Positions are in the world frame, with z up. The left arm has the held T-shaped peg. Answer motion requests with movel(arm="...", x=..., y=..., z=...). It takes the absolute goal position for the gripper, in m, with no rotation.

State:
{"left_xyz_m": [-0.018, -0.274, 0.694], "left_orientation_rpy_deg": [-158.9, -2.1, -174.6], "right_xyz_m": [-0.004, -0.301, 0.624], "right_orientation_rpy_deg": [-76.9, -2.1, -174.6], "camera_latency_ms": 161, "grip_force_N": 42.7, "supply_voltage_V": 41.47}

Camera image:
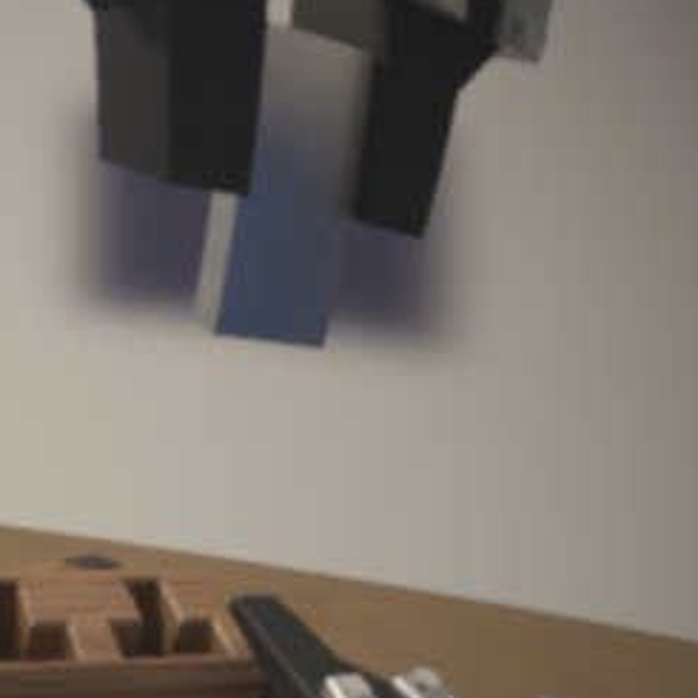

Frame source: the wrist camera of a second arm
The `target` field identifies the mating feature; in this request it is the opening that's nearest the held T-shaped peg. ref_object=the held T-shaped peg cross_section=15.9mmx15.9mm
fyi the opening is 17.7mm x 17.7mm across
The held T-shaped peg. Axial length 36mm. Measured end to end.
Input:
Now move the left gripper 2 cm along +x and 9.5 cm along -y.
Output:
movel(arm="left", x=0.002, y=-0.369, z=0.694)
